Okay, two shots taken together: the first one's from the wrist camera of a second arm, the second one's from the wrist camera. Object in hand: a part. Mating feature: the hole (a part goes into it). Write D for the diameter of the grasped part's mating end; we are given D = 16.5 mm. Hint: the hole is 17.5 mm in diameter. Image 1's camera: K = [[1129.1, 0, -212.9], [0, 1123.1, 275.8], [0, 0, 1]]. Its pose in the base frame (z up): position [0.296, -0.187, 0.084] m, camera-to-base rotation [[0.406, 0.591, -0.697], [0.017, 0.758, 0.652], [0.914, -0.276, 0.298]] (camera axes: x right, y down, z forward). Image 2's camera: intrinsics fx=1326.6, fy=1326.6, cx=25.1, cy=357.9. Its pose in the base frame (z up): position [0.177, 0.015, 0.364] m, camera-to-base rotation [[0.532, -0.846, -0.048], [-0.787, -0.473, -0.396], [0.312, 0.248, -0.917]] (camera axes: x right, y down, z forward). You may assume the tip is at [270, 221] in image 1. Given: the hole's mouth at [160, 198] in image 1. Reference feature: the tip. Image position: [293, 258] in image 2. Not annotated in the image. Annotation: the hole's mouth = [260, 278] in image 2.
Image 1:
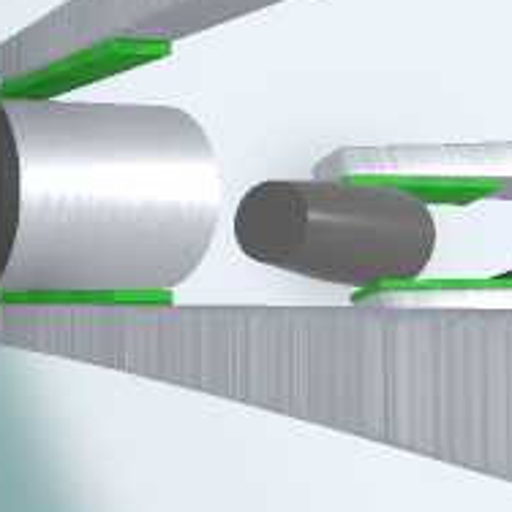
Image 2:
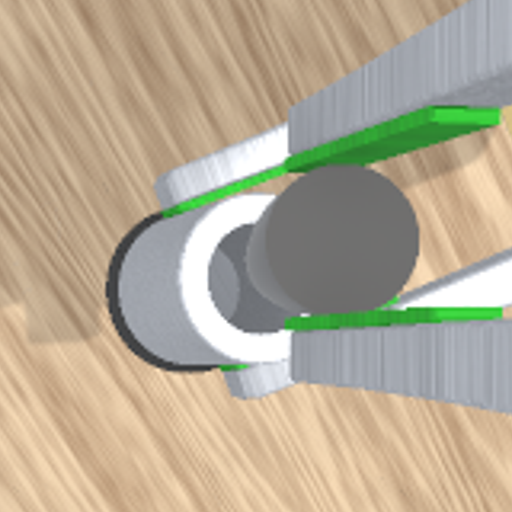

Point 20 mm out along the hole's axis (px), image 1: [273, 200]
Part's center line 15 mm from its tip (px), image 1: [329, 230]
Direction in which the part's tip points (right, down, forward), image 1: [-0.86, -0.07, -0.51]
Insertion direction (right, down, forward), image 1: [-0.95, 0.01, -0.30]
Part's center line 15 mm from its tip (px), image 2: [315, 250]
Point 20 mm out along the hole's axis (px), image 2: [318, 269]
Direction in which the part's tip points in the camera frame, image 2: [0.01, -0.01, 1.00]
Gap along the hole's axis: 2.3 cm
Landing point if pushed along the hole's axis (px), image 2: [229, 270]
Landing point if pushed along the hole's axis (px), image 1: [142, 220]
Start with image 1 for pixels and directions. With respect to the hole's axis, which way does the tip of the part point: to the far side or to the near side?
Near side
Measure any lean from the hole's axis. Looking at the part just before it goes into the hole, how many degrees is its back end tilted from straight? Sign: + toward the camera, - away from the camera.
-13°
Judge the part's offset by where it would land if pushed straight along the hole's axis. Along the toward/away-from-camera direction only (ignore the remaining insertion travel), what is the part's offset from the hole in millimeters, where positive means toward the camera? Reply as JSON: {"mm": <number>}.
{"mm": -4}
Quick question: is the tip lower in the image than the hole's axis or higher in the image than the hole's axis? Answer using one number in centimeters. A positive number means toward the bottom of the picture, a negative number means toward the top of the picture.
0.3
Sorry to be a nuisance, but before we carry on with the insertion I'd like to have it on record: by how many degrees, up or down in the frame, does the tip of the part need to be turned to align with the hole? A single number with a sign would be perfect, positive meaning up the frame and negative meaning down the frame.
-5°
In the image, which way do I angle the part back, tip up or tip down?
Tip down
